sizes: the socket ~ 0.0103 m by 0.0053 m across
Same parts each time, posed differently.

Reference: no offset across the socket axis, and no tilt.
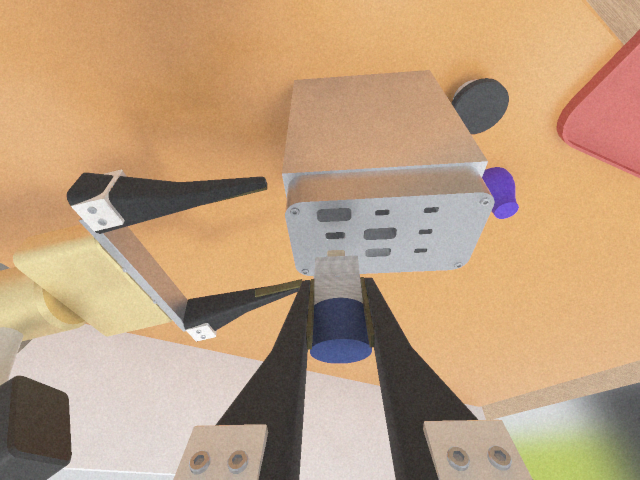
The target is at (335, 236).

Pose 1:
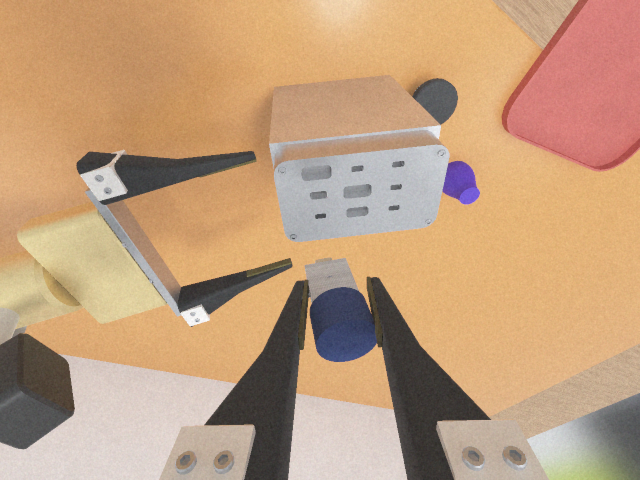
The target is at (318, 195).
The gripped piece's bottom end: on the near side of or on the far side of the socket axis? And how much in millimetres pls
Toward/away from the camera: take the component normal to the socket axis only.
far side, 10.7 mm
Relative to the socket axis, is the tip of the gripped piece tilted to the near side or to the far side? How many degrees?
far side, 7°
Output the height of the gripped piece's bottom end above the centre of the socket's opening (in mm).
46.6 mm

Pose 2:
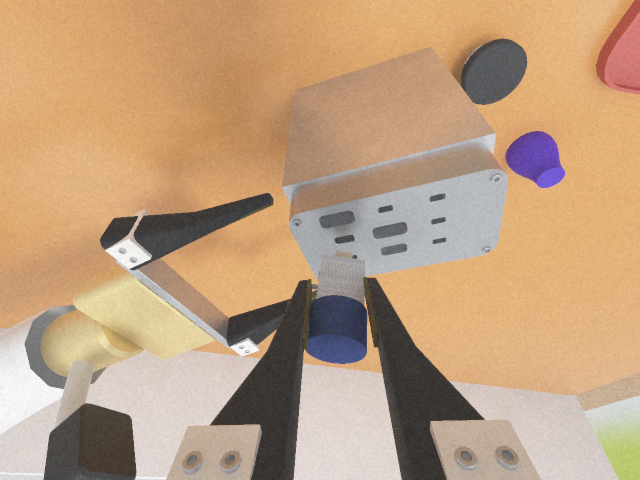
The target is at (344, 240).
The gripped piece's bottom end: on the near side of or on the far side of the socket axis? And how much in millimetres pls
far side, 1.8 mm
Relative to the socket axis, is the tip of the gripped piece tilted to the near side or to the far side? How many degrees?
far side, 4°
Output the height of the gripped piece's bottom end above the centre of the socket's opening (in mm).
8.2 mm

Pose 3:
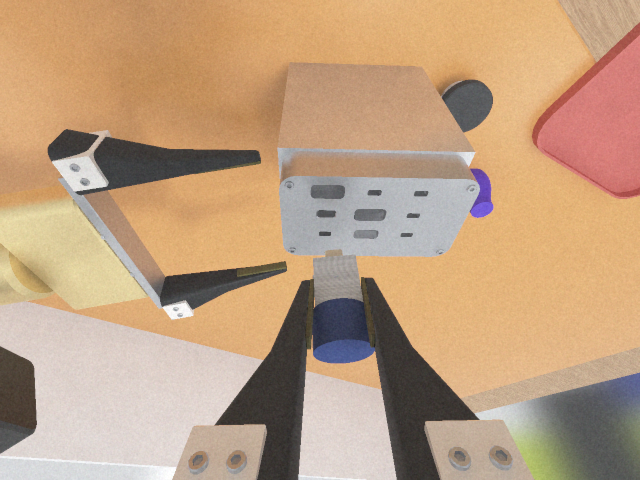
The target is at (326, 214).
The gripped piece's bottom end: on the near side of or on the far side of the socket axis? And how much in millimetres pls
far side, 6.4 mm
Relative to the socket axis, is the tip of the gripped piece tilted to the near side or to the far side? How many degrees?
near side, 1°
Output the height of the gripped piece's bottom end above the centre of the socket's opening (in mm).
21.9 mm

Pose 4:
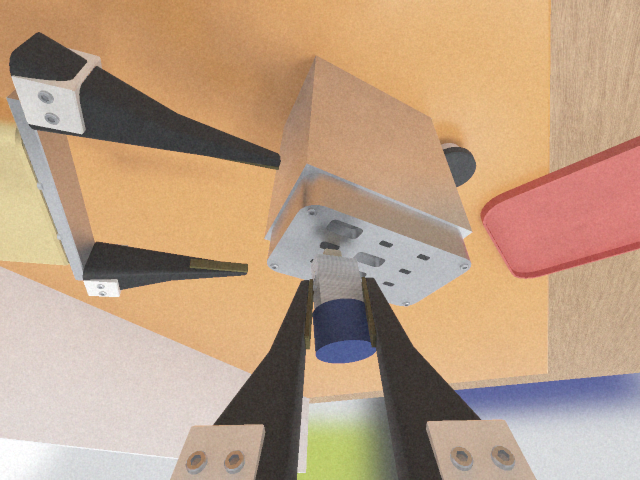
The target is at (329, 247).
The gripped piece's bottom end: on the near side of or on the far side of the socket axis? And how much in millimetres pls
far side, 0.9 mm
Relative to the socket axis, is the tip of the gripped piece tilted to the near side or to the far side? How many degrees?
far side, 2°
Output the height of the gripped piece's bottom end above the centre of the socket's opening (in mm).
2.4 mm

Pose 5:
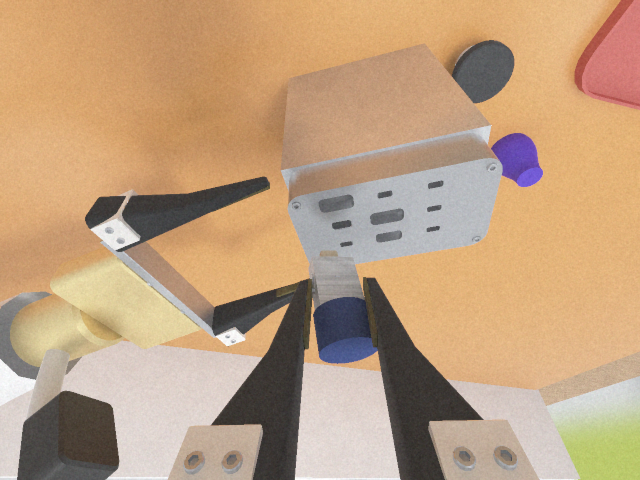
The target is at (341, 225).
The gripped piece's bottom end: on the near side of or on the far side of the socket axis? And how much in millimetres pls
far side, 4.7 mm
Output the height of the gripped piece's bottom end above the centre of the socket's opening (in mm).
14.5 mm

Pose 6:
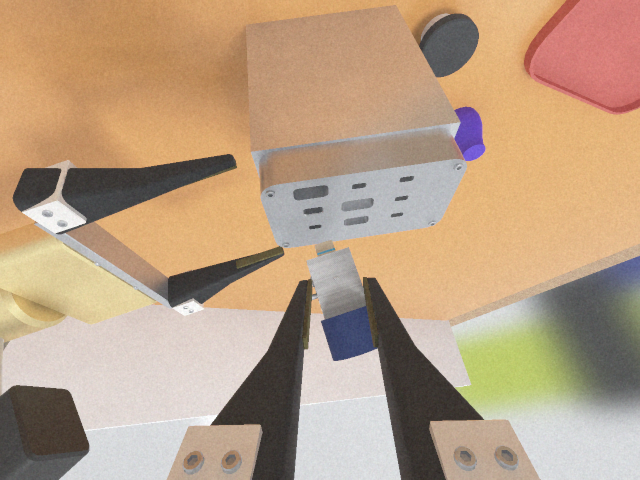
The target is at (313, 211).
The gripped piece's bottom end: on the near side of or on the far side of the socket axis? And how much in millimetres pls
near side, 4.2 mm
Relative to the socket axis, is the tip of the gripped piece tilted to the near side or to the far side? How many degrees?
near side, 17°
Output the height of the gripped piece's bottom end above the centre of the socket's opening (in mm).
22.9 mm
